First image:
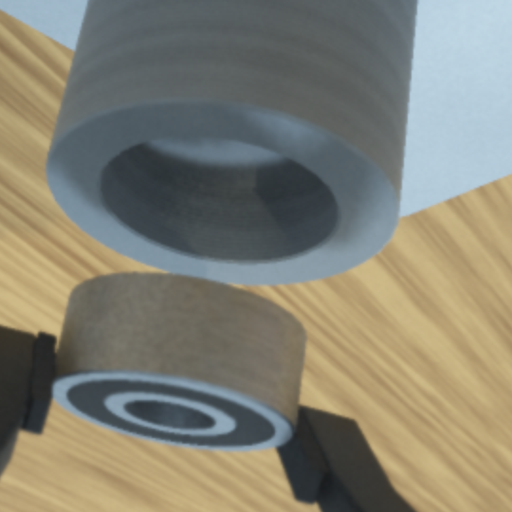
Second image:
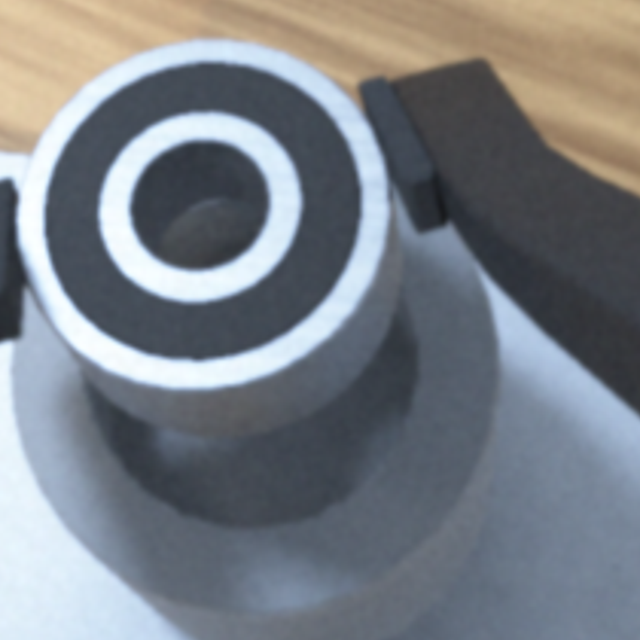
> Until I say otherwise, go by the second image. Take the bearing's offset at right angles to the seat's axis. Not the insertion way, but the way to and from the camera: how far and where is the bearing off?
3 mm too far from the camera

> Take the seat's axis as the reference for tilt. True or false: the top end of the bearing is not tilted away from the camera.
False

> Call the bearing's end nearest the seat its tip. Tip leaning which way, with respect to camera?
Toward the camera.

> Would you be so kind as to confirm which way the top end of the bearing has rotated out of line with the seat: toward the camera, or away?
Away
